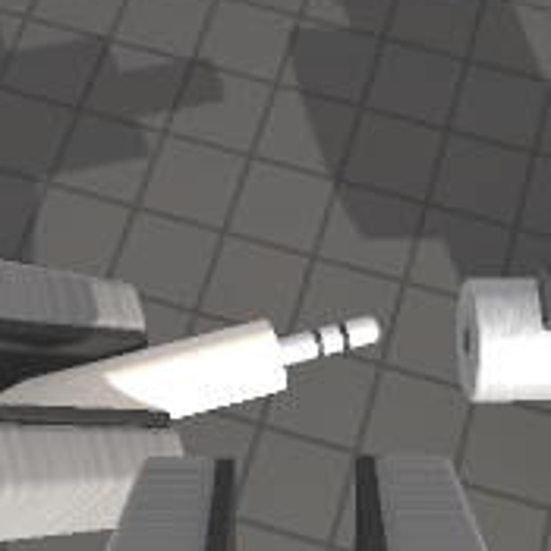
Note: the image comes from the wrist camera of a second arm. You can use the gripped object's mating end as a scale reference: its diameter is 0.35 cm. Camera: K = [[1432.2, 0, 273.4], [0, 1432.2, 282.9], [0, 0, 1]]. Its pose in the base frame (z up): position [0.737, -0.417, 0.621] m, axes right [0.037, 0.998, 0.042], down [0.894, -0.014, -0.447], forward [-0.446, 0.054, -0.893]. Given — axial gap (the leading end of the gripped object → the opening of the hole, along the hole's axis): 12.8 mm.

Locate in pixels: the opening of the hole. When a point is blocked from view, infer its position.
x=467, y=340
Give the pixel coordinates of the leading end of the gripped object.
x=376, y=327
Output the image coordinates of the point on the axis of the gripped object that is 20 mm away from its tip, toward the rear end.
x=229, y=365
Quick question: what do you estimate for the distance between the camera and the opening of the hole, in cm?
19.4 cm
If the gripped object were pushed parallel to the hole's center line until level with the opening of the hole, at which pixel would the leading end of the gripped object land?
x=473, y=326
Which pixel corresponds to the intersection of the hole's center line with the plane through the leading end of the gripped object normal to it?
x=372, y=341
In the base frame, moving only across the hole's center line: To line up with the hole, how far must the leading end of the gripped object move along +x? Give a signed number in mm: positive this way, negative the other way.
-0.2
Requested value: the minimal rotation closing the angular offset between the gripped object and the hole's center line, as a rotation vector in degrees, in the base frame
[1, 0, -15]
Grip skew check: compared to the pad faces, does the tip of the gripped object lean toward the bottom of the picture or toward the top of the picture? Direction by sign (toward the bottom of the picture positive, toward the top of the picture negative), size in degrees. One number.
0.0
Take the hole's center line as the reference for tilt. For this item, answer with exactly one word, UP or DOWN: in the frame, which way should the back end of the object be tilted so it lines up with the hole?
UP
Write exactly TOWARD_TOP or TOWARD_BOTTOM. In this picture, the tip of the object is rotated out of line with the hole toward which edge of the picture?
TOWARD_TOP
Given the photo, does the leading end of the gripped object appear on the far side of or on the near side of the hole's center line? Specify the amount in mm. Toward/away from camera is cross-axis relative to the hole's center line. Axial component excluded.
Can't tell exactly from this view: somewhere between 12.0 mm to the near side and 2.0 mm to the near side. A closer look or another angle would help.
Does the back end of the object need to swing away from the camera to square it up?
Yes
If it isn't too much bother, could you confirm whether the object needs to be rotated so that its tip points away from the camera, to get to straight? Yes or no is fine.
No
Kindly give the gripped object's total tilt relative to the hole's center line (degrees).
15.2
